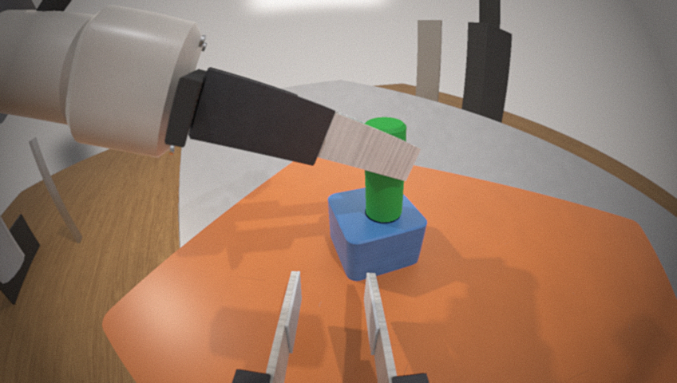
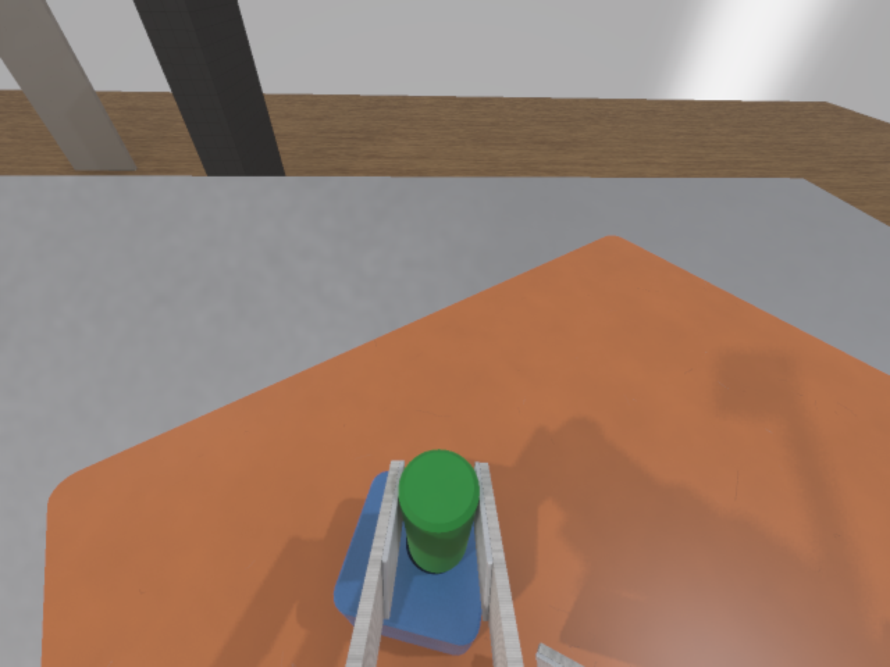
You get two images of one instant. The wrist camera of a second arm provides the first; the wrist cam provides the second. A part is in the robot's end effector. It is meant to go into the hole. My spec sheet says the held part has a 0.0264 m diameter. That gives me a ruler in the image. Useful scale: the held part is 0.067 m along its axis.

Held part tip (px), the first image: [383, 212]
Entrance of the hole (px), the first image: [382, 212]
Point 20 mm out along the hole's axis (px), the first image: [384, 188]
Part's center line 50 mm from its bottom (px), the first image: [384, 148]
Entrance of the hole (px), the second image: [435, 540]
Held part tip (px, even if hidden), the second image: [437, 539]
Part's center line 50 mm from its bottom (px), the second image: [438, 503]
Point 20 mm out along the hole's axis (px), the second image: [435, 525]
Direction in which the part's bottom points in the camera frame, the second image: [-0.02, 0.67, 0.74]
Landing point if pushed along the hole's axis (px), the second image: [437, 540]
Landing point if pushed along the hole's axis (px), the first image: [383, 212]
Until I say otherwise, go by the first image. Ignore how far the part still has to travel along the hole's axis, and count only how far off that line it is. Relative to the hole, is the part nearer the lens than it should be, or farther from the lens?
Nearer
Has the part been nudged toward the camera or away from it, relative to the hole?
Toward it
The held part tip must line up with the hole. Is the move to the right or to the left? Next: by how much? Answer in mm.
Left, 1 mm
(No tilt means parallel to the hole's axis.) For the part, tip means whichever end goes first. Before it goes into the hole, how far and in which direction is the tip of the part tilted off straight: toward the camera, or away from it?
2° away from the camera
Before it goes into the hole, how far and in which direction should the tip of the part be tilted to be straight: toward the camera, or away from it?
2° toward the camera
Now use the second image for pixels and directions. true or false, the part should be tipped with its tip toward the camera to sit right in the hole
true
